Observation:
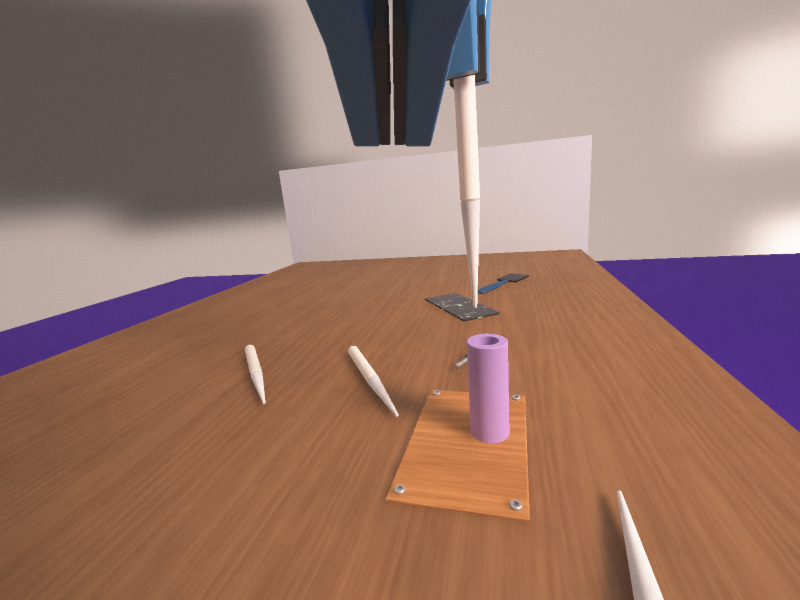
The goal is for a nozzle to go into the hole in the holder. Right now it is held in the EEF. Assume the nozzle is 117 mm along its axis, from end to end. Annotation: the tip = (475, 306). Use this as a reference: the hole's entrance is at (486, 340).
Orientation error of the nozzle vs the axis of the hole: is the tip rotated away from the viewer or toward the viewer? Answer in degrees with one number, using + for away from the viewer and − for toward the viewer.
1
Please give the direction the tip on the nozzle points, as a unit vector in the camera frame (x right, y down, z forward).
[0.10, 0.95, 0.28]
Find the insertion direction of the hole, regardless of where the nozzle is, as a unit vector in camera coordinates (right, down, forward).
[0.09, 0.96, 0.26]
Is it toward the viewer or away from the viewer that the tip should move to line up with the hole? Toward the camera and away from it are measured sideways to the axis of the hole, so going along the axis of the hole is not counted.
away
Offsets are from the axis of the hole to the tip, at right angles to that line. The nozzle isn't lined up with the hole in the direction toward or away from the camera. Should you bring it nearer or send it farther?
Farther
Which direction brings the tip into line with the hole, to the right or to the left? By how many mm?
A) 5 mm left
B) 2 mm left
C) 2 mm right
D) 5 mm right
D
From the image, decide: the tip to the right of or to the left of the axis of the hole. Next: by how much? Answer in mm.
5 mm left
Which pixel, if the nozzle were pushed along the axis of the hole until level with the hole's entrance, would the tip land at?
(476, 344)
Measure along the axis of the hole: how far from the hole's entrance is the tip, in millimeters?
20 mm
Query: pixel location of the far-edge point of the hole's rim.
(486, 336)
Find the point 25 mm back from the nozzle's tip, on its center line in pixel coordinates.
(472, 257)
